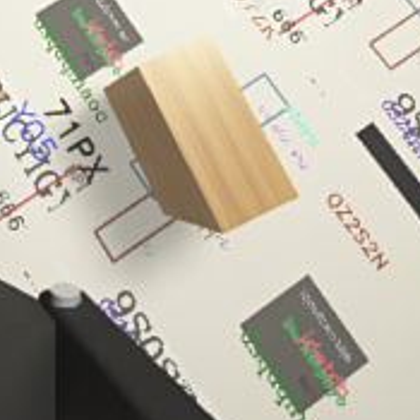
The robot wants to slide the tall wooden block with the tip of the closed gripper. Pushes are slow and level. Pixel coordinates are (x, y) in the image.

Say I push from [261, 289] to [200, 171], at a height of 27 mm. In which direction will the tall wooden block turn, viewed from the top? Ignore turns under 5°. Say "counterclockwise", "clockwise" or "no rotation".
no rotation

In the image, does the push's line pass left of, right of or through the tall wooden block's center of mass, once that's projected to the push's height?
Through it

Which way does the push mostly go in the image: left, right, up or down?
up
